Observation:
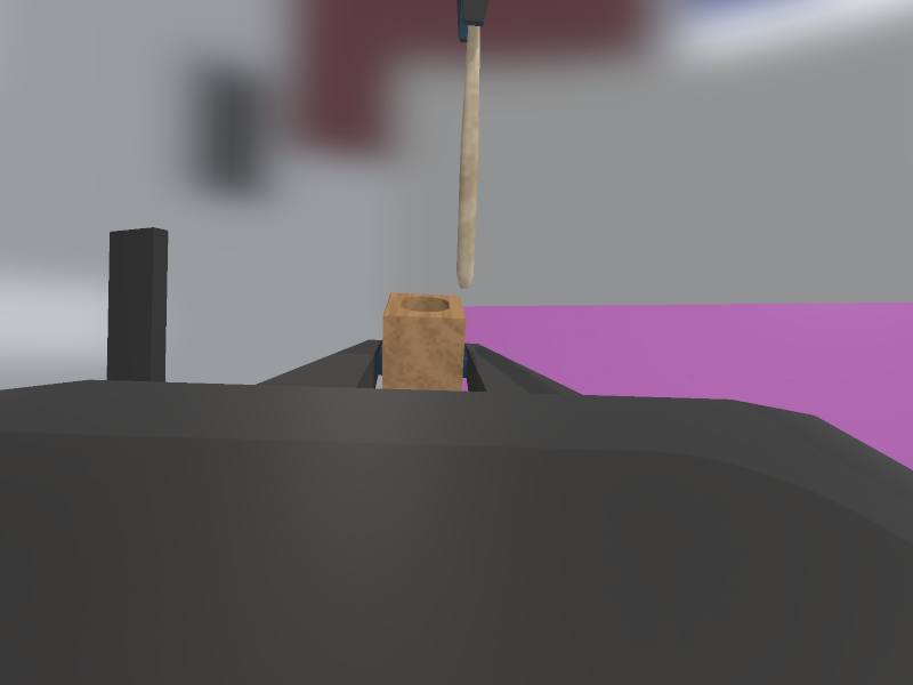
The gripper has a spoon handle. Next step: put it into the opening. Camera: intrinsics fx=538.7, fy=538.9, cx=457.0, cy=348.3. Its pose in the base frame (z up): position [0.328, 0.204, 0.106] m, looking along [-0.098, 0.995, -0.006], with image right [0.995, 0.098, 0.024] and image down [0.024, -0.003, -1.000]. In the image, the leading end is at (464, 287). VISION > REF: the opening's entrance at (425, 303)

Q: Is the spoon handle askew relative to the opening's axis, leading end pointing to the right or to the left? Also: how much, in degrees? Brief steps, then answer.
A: Leading end at (464, 287)
50 mm back along its center line: (471, 101)
If it were straight, that would be at (475, 101)
The difference has a component of 3.7 px to the left
At about 3.76 px/mm, that's 3.7 / 3.76 = 1.0 mm
Its back end leans asin(1.0 / 50) = 1° that way, so its leading end points to the right
So: right, 1 degree
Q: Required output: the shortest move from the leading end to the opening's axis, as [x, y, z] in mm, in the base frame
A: [-7.7, -23.4, -6.7]
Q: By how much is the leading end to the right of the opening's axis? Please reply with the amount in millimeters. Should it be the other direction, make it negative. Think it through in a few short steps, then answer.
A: Leading end at (464, 287), opening at (425, 303)
Gap along the axis ≈ 0.2 mm
Pushed straight in, it lands at (464, 287)
Its miss has a component of 38.2 px to the right
Scale that way ≈ 3.67 px/mm
Offset = 38.2 / 3.67 = 10.4 mm
So: 10.4
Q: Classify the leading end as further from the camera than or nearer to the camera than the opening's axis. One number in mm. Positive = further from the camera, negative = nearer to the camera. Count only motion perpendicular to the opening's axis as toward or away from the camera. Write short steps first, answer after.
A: Leading end at (464, 287), opening at (425, 303)
Gap along the axis ≈ 0.2 mm
Pushed straight in, it lands at (464, 287)
Its miss has a component of 17.8 px further from the camera
Scale that way ≈ 0.76 px/mm
Offset = 17.8 / 0.76 = 23.4 mm
So: 23.4
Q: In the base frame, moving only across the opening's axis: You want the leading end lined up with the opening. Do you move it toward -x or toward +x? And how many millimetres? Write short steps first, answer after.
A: Move to the right ≈ -10.4 mm, along [0.99, 0.12, -0.02]
Move further from the camera ≈ -23.3 mm, along [-0.11, 0.95, 0.30]
x: -10.4 × 0.99 + -23.3 × -0.11 = -7.7 mm
So: -x, 7.7 mm
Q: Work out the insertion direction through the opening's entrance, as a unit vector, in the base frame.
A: [-0.06, 0.29, -0.95]
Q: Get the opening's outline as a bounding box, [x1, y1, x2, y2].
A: [400, 296, 449, 311]
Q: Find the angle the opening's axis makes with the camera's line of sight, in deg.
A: 77 degrees
